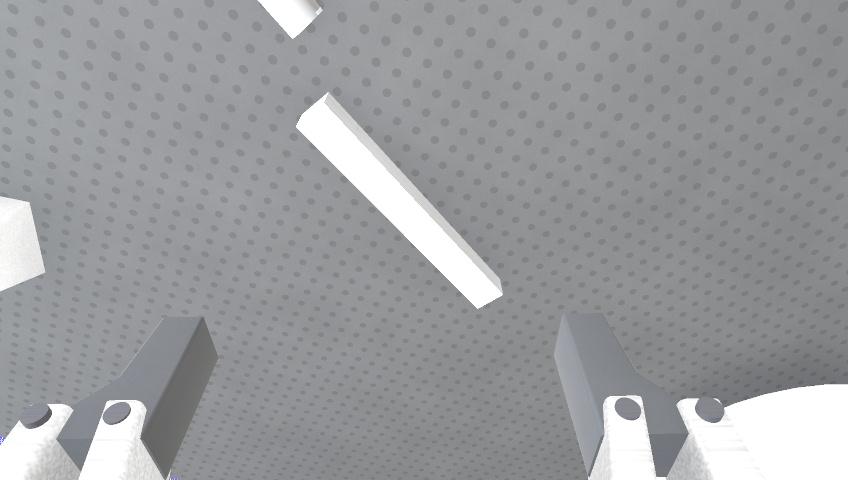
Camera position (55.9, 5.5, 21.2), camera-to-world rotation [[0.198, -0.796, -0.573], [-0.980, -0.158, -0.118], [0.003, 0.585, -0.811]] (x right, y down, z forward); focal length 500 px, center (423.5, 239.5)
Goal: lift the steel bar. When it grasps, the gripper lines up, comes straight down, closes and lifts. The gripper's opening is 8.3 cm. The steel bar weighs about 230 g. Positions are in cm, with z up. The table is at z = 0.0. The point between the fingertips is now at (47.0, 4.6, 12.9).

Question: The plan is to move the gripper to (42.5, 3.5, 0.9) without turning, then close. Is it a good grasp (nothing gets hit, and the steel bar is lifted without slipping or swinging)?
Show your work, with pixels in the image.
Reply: Open fingertips: (323, 221) and (494, 219)
Their height above the table: 0.9 cm
Way in: clear.
The fingers overlap it by 0.4 cm from their tips.
Width at the pads: 3.0 cm
Once gripped, the pads press on it head-on.
Weight: about 230 g
Center of mass: (411, 213), 0.3 cm horizontally from the middle of where it's gripped
The pads can hold that.
Answer: Yes

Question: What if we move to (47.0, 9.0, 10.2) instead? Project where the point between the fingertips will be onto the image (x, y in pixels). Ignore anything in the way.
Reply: (232, 242)

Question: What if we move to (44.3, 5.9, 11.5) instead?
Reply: (328, 358)

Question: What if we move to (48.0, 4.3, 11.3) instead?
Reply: (408, 264)

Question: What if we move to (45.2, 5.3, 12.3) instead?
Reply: (350, 362)

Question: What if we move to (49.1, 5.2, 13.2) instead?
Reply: (373, 276)

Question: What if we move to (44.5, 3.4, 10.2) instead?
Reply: (417, 334)

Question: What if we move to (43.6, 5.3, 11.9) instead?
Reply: (346, 388)

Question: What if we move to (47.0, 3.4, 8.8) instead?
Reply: (433, 244)
